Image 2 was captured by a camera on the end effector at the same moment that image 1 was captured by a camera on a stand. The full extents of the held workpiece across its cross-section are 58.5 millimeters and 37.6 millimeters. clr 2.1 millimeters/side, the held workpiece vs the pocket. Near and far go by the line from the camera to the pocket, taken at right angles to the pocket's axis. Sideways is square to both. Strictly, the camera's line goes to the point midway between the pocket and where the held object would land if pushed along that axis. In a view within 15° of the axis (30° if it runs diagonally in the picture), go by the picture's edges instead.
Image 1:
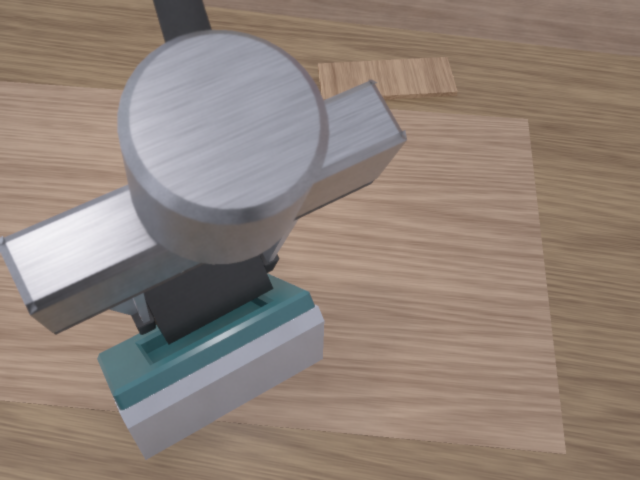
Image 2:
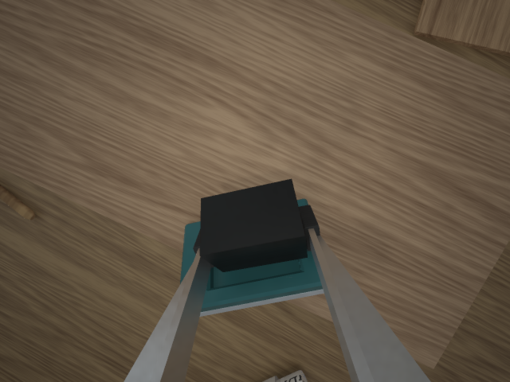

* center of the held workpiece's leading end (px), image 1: [212, 304]
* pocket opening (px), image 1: [202, 322]
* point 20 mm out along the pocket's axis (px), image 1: [186, 287]
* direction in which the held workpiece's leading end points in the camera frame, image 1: [0.34, 0.87, 0.37]
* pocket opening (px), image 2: [251, 250]
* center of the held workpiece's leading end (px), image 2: [261, 239]
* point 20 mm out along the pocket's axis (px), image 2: [244, 237]
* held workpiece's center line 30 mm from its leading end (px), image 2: [251, 221]
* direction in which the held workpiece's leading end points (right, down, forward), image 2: [0.21, 0.51, 0.83]
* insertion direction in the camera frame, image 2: [0.19, 0.61, 0.77]
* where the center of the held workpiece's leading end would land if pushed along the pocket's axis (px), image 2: [262, 242]
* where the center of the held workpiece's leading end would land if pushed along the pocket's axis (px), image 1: [215, 312]
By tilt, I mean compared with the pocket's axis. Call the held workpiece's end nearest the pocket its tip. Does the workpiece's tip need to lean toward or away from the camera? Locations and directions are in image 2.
It needs to lean toward the camera.
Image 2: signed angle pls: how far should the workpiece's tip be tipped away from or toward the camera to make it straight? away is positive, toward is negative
-6°
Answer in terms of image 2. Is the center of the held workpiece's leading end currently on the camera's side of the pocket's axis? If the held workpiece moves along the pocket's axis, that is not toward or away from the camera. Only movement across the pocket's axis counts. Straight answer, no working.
no
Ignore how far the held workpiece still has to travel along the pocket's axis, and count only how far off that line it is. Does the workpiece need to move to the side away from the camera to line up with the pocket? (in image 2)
No
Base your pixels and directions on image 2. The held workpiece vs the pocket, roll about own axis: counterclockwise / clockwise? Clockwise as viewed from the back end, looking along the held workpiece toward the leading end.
clockwise
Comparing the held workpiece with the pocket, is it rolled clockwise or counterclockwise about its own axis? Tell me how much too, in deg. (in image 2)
clockwise, 2 degrees
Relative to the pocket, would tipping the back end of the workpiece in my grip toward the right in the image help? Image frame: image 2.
Yes
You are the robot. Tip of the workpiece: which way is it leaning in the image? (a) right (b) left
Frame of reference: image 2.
a
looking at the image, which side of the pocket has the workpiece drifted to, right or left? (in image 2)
right
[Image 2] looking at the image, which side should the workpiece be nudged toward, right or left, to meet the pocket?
left
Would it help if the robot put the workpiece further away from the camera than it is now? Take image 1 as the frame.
No
